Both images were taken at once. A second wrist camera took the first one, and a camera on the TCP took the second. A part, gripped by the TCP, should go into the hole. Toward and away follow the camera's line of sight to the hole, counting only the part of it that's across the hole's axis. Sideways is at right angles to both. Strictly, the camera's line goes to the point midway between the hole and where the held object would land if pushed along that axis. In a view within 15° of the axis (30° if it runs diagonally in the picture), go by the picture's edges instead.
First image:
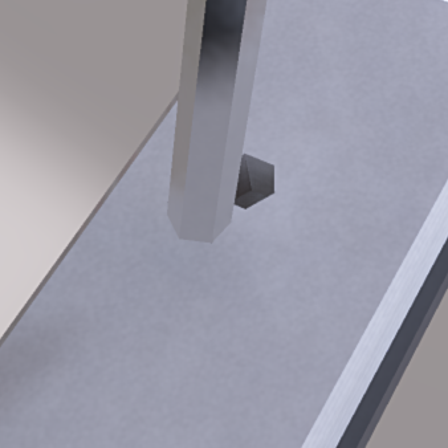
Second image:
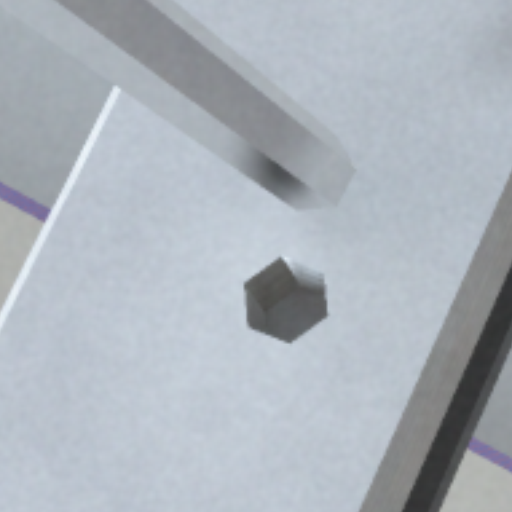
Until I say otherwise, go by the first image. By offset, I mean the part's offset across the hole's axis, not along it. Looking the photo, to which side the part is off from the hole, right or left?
Left
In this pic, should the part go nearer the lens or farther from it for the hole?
Farther
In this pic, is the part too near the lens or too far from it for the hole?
Too near
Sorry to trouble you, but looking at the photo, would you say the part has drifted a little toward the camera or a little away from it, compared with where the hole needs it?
toward
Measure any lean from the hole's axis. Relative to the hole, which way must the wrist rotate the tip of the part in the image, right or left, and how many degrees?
Right, 12 degrees
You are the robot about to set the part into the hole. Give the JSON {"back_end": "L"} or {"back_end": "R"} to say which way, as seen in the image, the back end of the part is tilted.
{"back_end": "R"}
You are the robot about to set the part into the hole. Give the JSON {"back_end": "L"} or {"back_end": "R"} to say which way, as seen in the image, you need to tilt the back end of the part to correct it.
{"back_end": "L"}
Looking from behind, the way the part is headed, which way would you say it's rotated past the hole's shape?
Counterclockwise.
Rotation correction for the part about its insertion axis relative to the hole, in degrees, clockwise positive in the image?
+23
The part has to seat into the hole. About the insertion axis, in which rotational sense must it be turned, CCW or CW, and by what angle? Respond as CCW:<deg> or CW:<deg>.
CW:23
